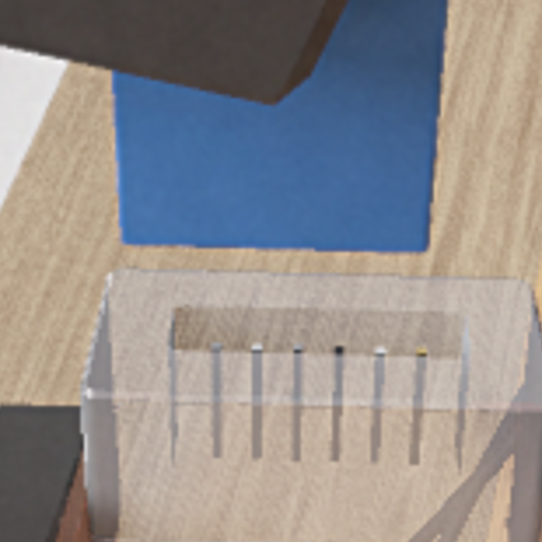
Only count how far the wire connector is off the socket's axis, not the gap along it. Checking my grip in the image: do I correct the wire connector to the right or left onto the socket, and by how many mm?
Right, 3.3 mm

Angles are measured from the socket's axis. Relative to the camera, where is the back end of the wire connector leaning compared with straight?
Toward the camera
